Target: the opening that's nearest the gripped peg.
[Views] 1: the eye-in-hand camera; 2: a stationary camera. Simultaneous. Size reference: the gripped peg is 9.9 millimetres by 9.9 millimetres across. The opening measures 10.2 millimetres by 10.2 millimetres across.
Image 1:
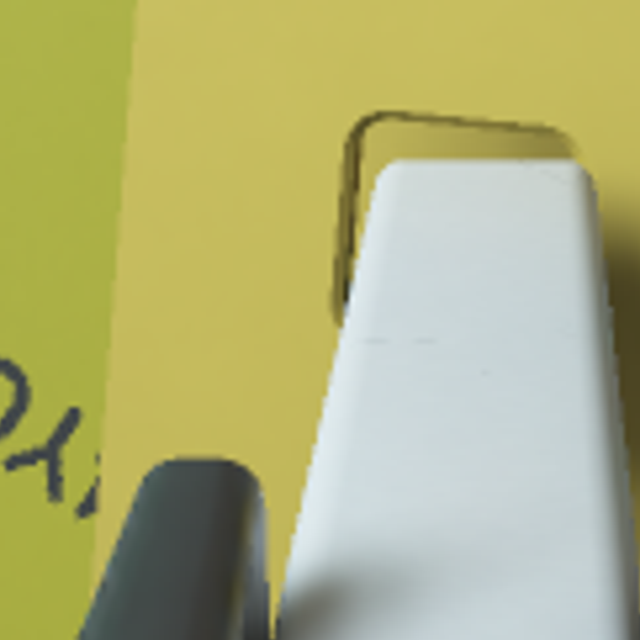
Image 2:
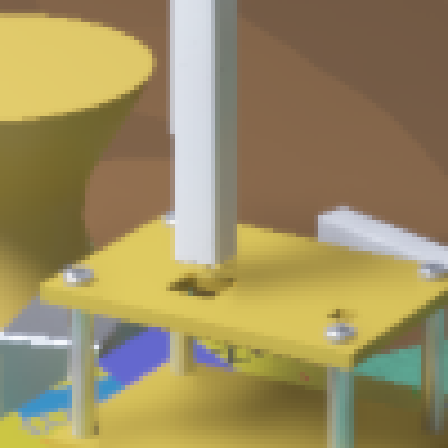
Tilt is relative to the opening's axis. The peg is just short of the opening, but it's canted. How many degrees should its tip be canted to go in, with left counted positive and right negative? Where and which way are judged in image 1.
-4°

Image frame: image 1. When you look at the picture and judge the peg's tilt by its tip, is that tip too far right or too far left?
The tip is too far left.

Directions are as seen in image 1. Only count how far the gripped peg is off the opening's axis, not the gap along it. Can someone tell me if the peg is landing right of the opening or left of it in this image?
It's landing right of it.

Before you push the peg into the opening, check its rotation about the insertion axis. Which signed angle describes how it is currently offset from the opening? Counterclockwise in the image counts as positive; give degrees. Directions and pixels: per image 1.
+5°

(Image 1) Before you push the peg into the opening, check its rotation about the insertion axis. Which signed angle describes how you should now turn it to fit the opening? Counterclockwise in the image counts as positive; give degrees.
-5°

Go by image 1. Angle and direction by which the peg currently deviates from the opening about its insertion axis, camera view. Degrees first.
5° counterclockwise
